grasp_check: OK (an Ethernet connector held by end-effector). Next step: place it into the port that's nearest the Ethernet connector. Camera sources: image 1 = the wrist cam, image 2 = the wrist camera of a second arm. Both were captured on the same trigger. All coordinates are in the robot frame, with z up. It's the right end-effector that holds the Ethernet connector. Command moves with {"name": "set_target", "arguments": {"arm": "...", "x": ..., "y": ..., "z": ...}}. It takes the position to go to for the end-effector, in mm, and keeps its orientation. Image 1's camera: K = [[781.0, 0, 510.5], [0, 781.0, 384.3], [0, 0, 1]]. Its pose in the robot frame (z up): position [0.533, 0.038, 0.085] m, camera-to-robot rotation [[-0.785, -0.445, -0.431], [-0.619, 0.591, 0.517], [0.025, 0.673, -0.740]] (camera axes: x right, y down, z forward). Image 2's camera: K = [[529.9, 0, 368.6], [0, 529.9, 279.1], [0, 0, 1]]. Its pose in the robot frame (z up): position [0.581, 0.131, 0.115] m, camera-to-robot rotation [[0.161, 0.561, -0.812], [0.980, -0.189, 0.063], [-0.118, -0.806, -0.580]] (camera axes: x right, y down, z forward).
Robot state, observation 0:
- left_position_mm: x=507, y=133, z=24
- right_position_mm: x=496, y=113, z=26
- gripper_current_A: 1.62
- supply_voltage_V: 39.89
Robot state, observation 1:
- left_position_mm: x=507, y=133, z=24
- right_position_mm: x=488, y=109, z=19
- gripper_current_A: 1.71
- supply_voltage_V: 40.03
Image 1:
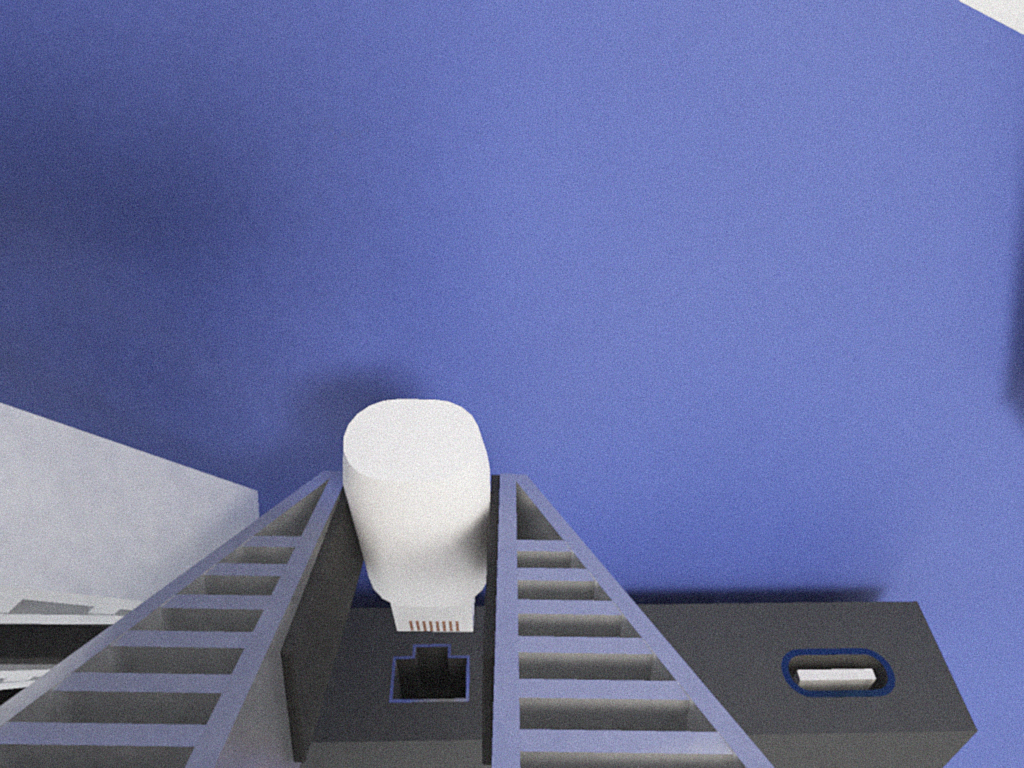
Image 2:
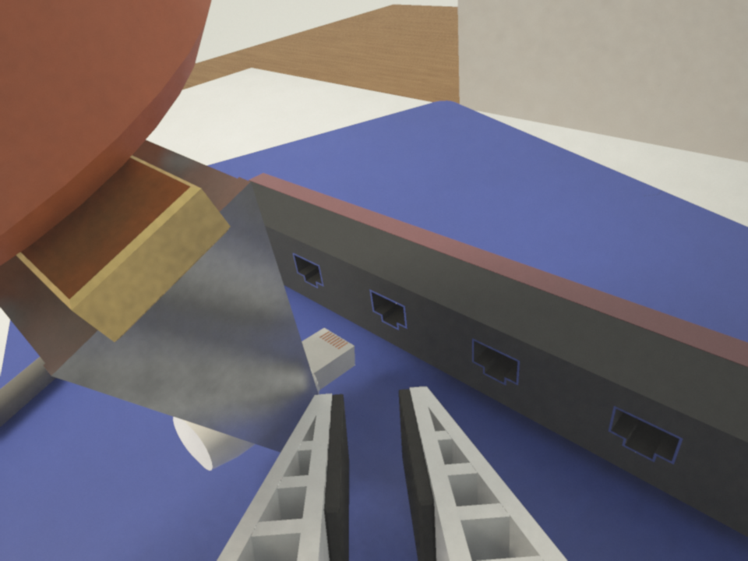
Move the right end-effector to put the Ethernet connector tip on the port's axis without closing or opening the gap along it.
{"name": "set_target", "arguments": {"arm": "right", "x": 489, "y": 110, "z": 21}}
